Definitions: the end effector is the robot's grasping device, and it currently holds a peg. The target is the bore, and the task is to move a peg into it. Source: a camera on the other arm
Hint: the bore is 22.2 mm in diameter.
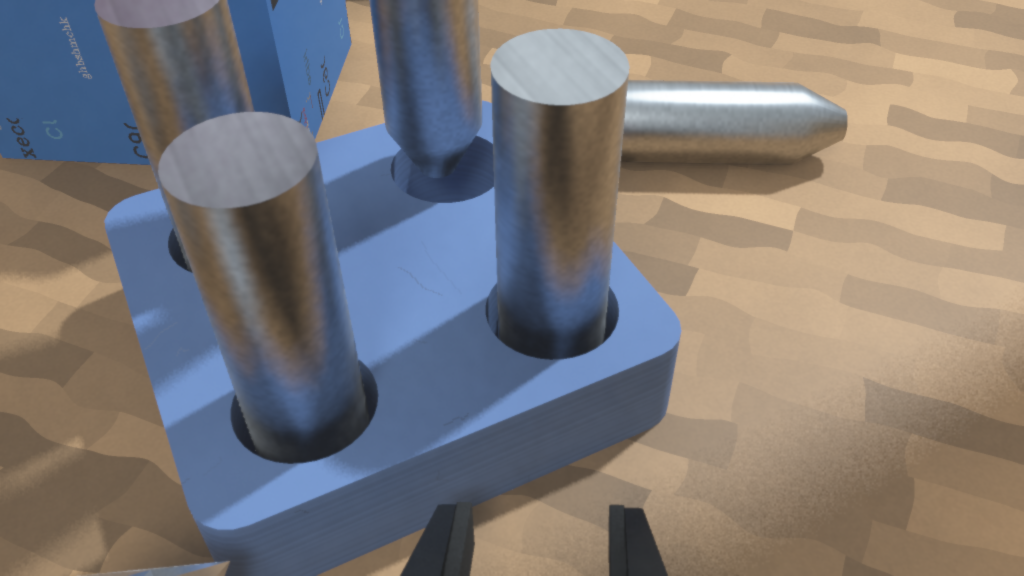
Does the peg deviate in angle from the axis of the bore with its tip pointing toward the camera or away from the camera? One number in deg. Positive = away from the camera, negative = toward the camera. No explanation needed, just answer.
0
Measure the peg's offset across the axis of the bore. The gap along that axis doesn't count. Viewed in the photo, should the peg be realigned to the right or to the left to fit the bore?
Right
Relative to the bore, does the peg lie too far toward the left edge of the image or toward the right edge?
It lies too far toward the left edge.
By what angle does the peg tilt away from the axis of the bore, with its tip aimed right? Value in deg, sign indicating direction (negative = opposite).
0
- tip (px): (437, 166)
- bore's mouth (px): (447, 165)
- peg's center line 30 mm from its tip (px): (426, 27)
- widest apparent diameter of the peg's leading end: 36 px
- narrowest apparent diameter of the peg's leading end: 22 px
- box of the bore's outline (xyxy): [390, 131, 504, 202]
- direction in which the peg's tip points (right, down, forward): [0.01, 0.70, 0.71]
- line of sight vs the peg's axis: 52°
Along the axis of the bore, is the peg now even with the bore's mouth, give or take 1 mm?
yes
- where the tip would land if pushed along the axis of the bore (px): (437, 167)
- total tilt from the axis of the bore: 0°
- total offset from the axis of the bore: 0.002 m
